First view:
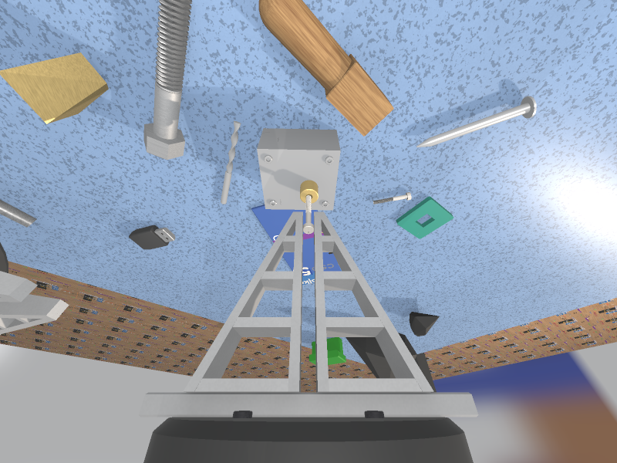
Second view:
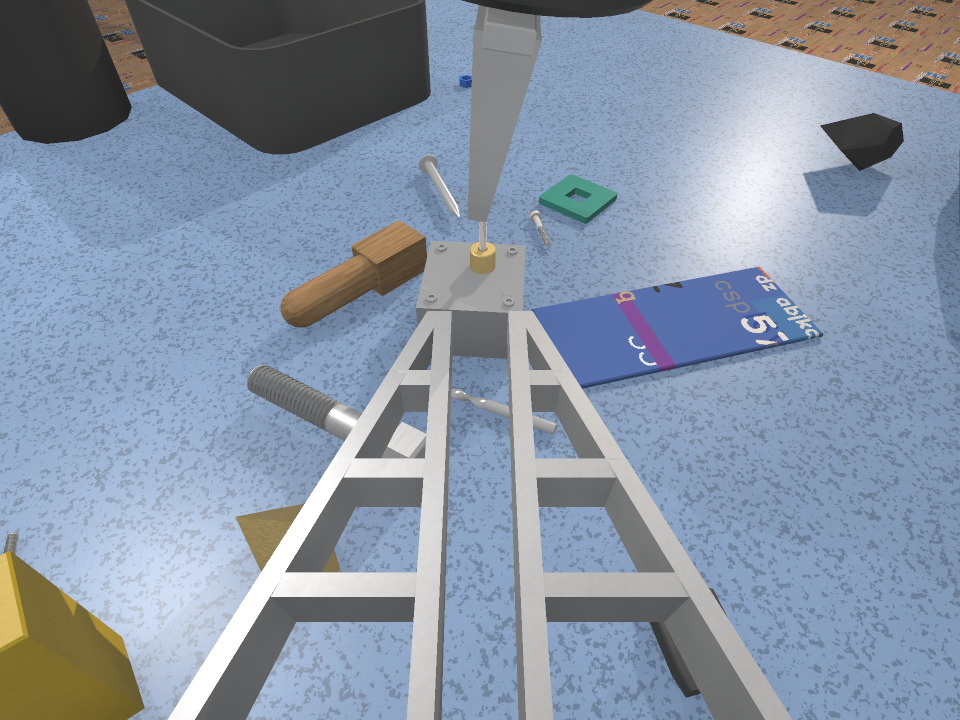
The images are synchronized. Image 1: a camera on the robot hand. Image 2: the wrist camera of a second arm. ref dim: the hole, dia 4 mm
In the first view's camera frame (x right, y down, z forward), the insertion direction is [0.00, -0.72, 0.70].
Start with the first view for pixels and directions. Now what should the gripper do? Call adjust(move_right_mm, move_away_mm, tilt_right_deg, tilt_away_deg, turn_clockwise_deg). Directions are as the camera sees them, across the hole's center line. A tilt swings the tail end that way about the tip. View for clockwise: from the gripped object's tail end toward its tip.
adjust(0.3, 0.0, 0, 0, 0)
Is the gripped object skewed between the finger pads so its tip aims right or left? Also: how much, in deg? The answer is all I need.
0 degrees
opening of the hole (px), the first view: (309, 197)
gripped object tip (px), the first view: (308, 197)
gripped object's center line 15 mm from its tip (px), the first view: (308, 214)
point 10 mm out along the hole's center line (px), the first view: (309, 208)
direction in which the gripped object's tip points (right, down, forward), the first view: [0.00, -0.72, 0.70]
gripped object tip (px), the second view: (482, 248)
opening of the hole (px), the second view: (482, 248)
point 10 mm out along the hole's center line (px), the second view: (482, 227)
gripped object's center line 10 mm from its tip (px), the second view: (482, 228)
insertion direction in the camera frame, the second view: [0.00, 0.68, 0.73]
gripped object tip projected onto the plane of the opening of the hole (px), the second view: (482, 249)
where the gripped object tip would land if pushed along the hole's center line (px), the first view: (308, 197)
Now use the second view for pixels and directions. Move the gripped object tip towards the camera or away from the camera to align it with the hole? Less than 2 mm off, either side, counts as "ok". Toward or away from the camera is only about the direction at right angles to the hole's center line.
ok
